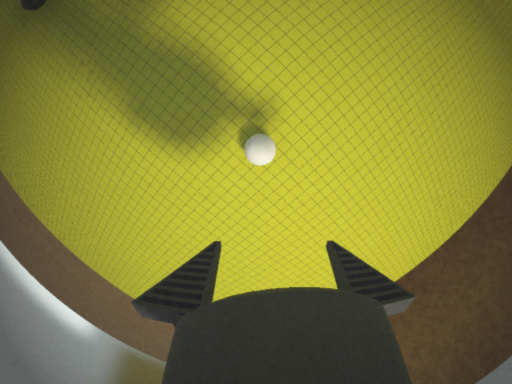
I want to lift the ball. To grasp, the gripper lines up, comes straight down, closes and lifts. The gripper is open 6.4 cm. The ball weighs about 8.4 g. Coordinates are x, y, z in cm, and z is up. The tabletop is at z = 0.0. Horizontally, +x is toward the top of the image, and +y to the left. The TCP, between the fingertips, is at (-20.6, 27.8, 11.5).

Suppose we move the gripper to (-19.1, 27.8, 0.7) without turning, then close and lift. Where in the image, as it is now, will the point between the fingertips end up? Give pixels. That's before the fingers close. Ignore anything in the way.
(268, 159)

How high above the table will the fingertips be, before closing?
0.7 cm

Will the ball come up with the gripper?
No.
